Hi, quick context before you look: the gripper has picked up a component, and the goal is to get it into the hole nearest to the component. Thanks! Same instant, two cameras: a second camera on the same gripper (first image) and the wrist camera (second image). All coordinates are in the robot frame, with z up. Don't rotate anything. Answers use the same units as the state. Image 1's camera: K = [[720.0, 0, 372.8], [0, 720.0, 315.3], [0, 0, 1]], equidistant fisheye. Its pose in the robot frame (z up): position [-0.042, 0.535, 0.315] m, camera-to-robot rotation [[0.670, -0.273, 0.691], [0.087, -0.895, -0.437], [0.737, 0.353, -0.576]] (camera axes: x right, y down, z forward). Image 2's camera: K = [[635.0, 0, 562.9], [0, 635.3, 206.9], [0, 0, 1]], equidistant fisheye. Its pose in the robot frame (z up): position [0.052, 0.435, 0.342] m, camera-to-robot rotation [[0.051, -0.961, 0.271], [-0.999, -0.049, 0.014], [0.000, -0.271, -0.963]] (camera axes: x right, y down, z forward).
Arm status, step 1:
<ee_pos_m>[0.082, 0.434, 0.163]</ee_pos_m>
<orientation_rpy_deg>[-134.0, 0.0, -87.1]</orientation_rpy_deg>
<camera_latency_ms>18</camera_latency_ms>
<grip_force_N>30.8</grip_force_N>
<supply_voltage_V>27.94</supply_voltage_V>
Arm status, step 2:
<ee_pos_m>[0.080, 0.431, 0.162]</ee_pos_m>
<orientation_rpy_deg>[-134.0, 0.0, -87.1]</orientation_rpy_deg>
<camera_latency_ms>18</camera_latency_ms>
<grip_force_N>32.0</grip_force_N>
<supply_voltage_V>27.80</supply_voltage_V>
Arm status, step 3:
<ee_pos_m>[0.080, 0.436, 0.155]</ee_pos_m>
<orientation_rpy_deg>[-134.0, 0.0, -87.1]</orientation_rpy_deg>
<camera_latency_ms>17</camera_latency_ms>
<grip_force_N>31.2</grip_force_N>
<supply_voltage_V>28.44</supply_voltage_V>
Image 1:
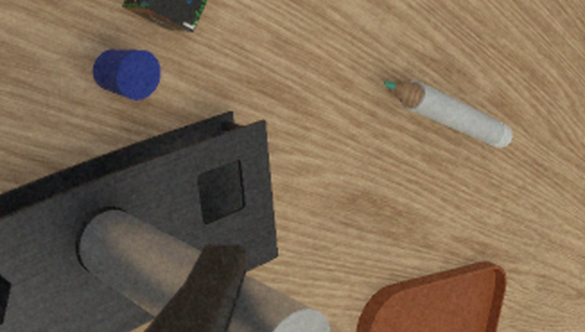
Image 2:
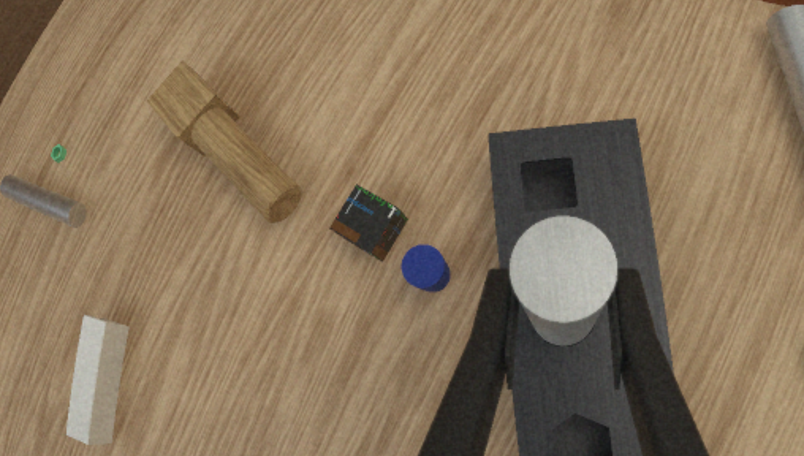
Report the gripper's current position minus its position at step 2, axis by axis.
[0.000, 0.005, -0.007]
